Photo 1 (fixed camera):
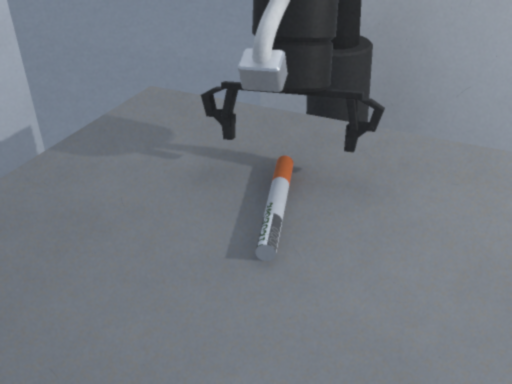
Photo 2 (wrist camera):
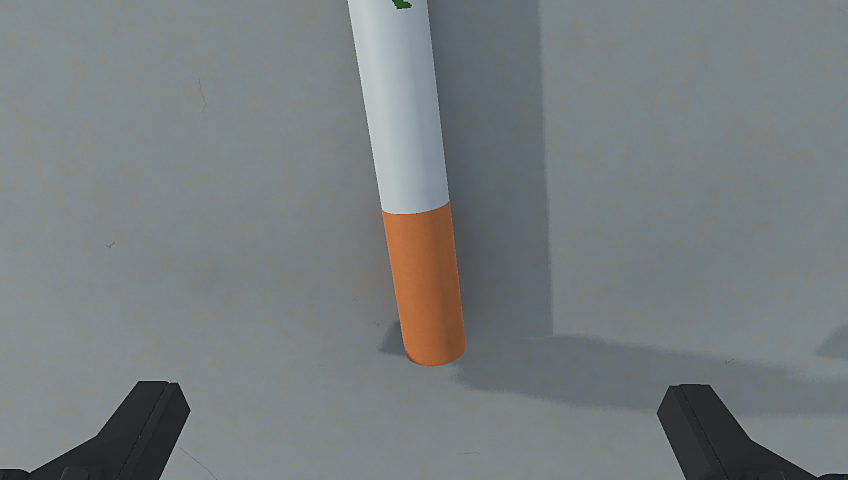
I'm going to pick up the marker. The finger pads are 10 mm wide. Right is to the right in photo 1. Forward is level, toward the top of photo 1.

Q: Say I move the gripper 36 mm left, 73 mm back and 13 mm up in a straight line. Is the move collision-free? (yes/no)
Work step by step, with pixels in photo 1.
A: Path of the gripper's tip: (287, 144) to (248, 173)
Height above the table: 28 mm to 41 mm
Nothing is in the way.
Answer: yes
